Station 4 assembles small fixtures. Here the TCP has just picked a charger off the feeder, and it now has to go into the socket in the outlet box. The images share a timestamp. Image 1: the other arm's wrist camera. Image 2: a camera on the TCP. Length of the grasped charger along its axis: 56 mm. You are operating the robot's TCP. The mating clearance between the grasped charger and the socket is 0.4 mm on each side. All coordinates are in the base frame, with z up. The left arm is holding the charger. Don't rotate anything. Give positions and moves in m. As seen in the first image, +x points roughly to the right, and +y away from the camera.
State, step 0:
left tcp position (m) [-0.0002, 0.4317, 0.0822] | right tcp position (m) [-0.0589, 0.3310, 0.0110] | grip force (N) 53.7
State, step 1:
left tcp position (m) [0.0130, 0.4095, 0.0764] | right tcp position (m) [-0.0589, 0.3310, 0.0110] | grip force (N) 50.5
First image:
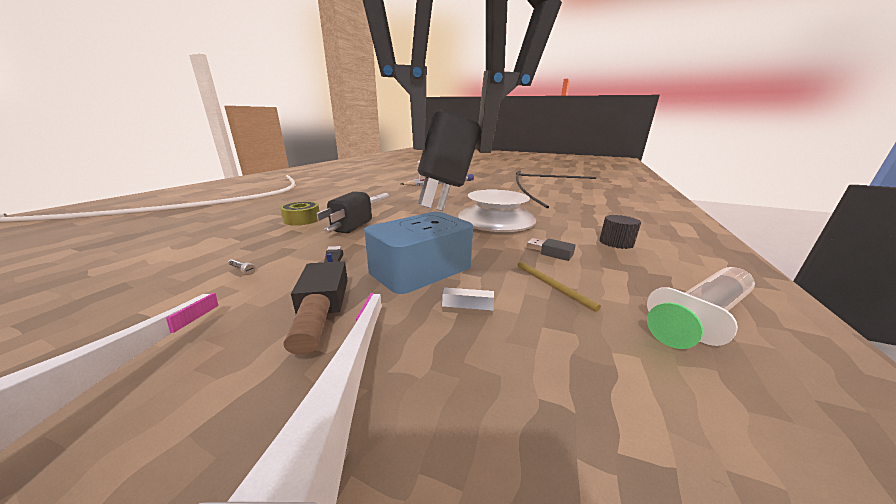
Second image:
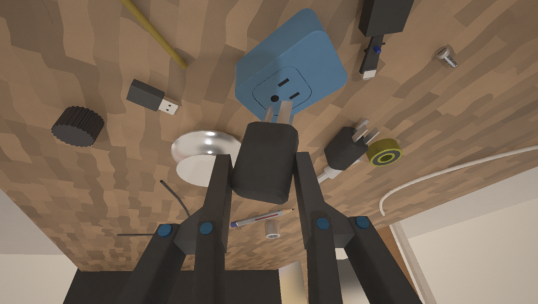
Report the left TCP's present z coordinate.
0.0764
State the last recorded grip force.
50.5 N
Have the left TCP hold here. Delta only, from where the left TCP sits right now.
[0.0000, 0.0000, 0.0000]
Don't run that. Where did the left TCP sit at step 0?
[-0.0002, 0.4317, 0.0822]
